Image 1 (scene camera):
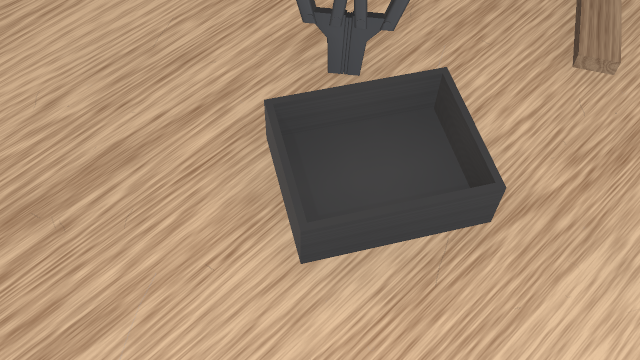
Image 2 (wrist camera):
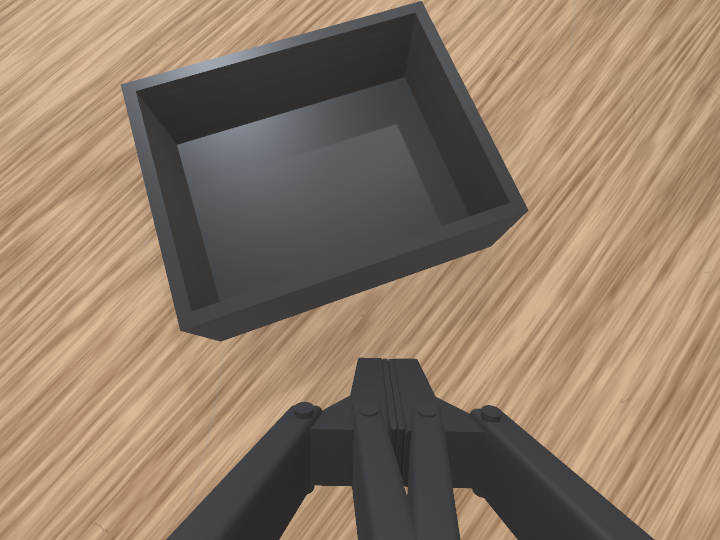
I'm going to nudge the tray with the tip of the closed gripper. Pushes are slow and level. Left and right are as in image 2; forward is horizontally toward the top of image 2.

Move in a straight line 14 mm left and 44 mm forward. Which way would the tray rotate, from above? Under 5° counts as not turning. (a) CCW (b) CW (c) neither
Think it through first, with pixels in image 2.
The push goes from [386, 380] to [345, 248].
In image 2, it goes mostly up.
The center of mass is at [321, 178].
The push's line passes through the center of mass.
Pushing up, through the center of mass, slides it with almost no turn.
Answer: c
